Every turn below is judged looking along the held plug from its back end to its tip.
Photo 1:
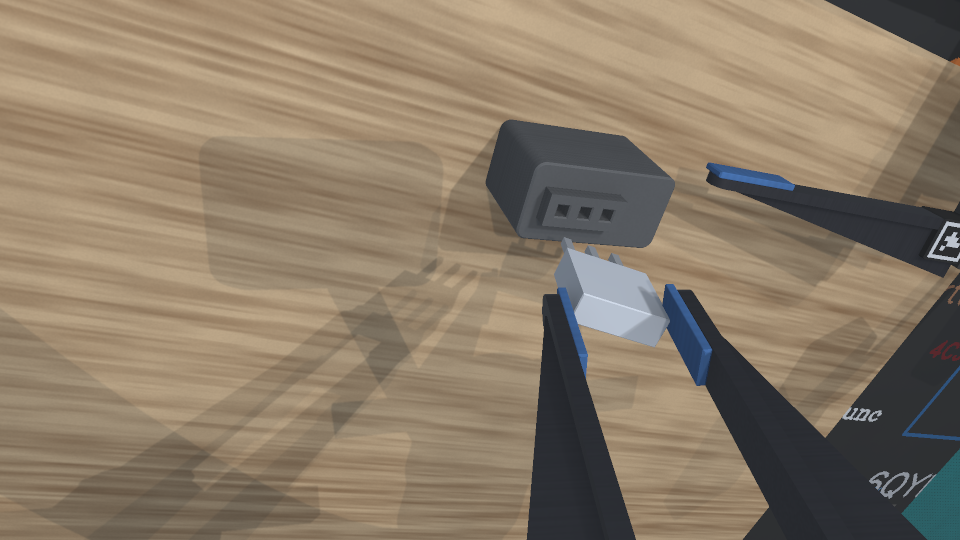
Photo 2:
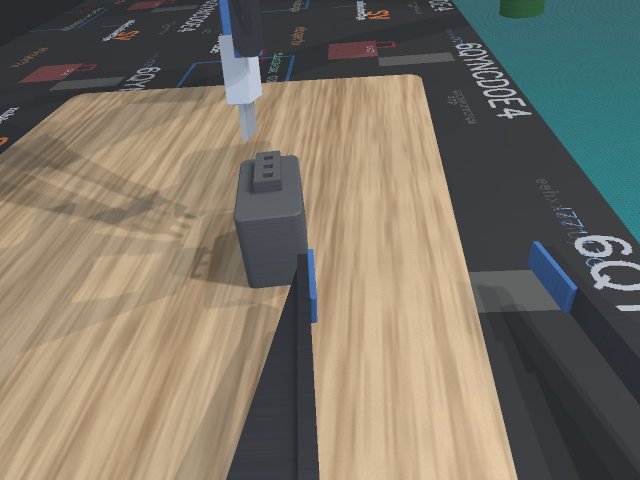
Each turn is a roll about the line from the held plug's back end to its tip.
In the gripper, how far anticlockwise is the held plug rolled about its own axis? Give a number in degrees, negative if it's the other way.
-21.4
